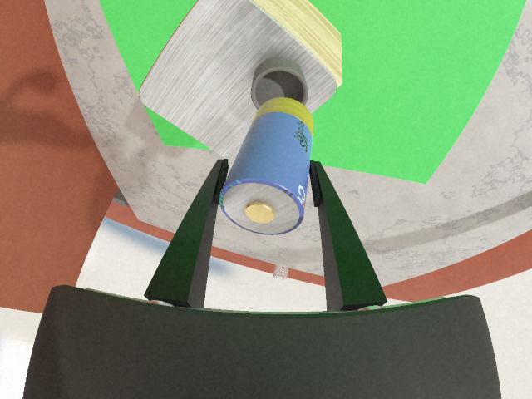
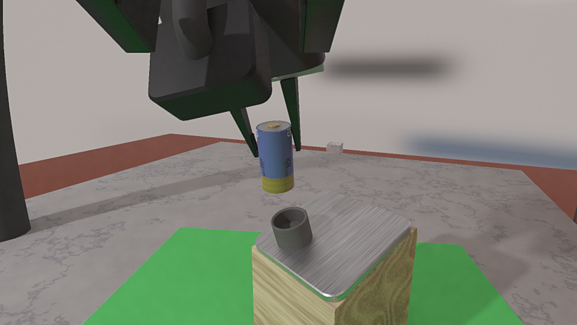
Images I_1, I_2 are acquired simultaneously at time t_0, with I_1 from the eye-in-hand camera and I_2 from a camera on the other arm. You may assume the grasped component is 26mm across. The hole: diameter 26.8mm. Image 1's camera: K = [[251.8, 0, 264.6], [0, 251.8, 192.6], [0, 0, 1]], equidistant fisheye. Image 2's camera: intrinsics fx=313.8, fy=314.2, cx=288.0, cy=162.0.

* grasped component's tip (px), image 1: (284, 123)
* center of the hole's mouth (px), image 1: (279, 94)
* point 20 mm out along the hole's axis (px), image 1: (280, 110)
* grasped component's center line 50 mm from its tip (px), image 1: (260, 211)
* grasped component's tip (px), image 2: (278, 185)
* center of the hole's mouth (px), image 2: (288, 217)
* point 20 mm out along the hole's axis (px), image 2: (283, 197)
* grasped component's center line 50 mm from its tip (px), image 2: (273, 125)
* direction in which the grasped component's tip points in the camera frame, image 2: [0.05, 0.90, 0.43]
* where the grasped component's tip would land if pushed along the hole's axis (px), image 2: (287, 217)
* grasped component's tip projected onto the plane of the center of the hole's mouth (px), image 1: (282, 94)
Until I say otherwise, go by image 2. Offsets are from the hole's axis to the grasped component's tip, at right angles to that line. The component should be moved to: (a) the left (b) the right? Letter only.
b
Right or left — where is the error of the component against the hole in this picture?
Left
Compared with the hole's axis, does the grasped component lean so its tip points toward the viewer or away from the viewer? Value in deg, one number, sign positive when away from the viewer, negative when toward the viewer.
2
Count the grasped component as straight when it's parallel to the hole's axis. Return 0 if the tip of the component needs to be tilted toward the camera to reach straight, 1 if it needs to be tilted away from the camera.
0
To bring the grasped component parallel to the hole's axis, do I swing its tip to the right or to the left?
right
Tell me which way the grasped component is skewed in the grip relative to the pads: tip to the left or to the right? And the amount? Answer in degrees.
left, 10 deg
